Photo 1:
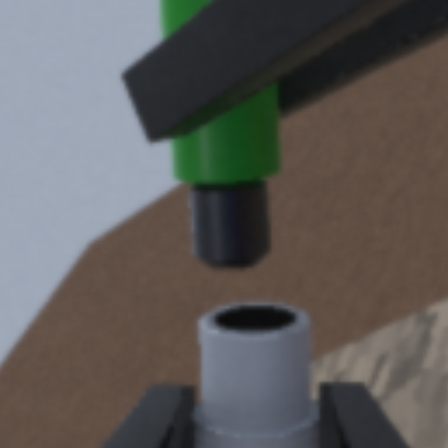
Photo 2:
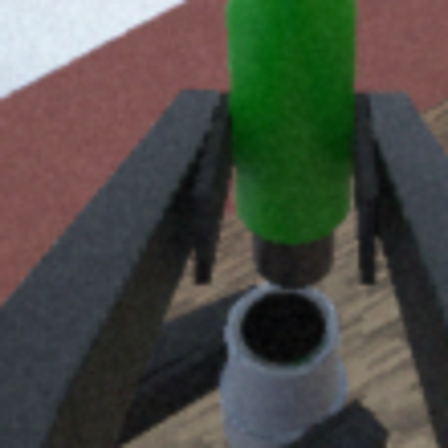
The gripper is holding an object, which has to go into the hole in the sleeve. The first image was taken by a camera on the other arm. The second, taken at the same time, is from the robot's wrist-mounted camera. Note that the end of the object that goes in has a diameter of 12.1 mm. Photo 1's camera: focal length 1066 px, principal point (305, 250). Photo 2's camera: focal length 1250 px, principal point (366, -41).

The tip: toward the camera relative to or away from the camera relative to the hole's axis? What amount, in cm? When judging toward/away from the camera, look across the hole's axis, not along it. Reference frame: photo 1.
away, 0.47 cm
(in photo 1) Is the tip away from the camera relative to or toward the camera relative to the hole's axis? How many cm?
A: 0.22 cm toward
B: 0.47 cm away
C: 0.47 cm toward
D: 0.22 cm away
B
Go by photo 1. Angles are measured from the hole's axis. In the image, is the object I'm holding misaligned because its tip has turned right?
Yes
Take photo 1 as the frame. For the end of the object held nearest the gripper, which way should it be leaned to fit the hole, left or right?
right
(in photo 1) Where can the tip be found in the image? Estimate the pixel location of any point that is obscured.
(233, 263)
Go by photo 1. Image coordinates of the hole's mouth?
(255, 318)
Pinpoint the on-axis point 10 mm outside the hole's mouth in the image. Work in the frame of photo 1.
(254, 255)
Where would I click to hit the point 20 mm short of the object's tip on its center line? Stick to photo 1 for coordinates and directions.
(224, 133)
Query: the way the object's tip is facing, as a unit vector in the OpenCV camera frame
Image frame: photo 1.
[0.05, 0.97, 0.23]
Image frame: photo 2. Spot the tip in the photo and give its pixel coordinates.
(294, 265)
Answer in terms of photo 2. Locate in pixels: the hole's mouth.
(283, 326)
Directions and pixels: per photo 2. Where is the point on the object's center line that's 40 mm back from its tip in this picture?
(292, 59)
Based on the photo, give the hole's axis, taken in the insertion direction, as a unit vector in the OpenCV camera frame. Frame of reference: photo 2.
[-0.03, 0.78, 0.63]
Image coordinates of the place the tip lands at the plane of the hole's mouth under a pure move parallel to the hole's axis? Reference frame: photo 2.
(294, 296)
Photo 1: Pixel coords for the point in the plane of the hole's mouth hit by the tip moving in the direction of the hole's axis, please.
(234, 309)
